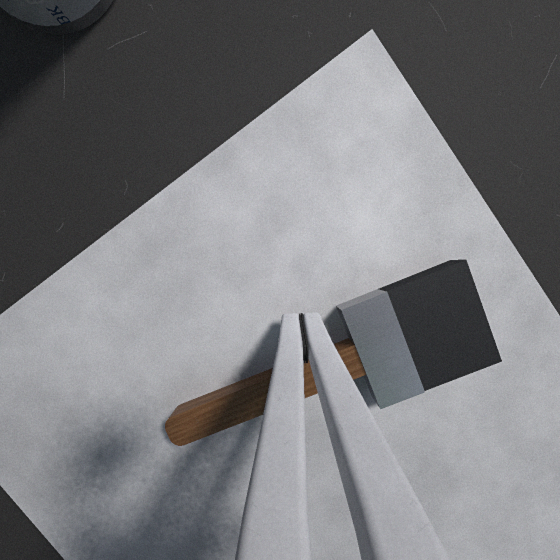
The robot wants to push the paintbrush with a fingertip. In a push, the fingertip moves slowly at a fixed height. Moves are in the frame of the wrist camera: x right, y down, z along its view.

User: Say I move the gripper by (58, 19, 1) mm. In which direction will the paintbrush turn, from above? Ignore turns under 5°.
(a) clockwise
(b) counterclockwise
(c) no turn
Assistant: a
